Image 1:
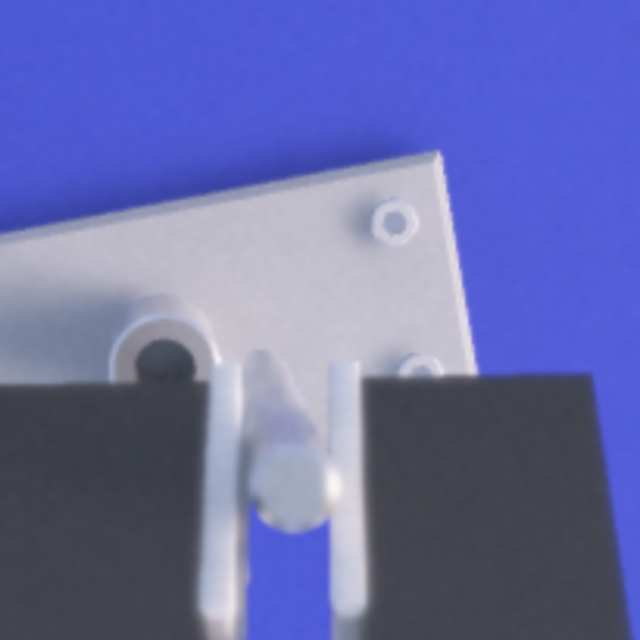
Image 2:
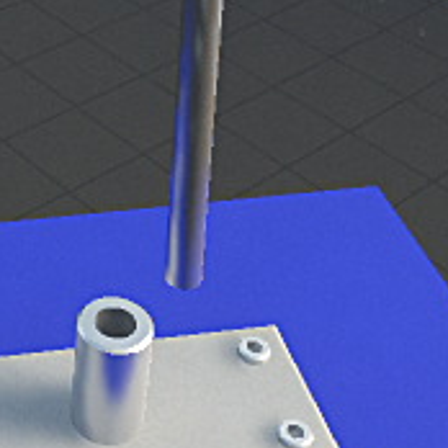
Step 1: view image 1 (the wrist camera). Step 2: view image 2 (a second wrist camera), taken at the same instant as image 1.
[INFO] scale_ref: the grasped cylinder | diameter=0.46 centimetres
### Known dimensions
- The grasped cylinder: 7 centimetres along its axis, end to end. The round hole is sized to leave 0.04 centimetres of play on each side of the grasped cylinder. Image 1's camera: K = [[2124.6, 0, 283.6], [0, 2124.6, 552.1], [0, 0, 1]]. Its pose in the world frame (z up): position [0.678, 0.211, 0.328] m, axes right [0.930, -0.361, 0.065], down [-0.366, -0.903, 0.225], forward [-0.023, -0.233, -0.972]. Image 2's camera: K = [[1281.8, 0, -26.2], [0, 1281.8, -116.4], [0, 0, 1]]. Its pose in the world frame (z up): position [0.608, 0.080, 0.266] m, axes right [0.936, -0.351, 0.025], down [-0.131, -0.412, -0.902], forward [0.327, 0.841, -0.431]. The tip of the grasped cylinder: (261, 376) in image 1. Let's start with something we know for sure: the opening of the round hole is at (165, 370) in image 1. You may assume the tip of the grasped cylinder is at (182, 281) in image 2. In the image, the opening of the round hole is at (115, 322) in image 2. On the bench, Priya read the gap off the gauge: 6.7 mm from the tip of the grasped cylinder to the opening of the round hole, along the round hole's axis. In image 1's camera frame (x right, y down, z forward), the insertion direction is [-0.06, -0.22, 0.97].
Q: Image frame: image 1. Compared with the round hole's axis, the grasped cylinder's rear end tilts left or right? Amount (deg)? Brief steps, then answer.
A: Tip at (261, 376)
50 mm back along its center line: (281, 444)
If it were straight, that would be at (306, 497)
The difference has a component of 24.9 px left
At about 16.74 px/mm, that's 24.9 / 16.74 = 1.5 mm
Its rear end leans asin(1.5 / 50) = 2° that way, so its tip points right
Answer: 2 degrees left

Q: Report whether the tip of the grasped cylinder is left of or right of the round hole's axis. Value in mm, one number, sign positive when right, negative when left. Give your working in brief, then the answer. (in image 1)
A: Tip at (261, 376), round hole at (165, 370)
Gap along the axis ≈ 6.7 mm
Pushed straight in, it lands at (256, 365)
Its miss has a component of 91.9 px right
Scale that way ≈ 11.68 px/mm
Offset = 91.9 / 11.68 = 7.9 mm
Answer: 7.9

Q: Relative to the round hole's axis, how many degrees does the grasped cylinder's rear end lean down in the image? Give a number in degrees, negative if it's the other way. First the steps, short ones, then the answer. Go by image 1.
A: Tip at (261, 376)
50 mm back along its center line: (281, 444)
If it were straight, that would be at (306, 497)
The difference has a component of 52.2 px up in the image
At about 16.49 px/mm, that's 52.2 / 16.49 = 3.2 mm
Its rear end leans asin(3.2 / 50) = 4° that way, so its tip points down in the image
Answer: -4

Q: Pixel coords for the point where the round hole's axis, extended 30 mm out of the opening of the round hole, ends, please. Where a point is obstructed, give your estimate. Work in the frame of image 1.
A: (169, 429)

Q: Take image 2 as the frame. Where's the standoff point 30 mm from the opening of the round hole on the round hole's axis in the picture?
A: (134, 126)

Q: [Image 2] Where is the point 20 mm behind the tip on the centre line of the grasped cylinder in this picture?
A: (192, 142)

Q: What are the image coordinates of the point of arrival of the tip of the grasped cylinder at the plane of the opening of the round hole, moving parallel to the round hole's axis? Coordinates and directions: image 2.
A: (177, 322)
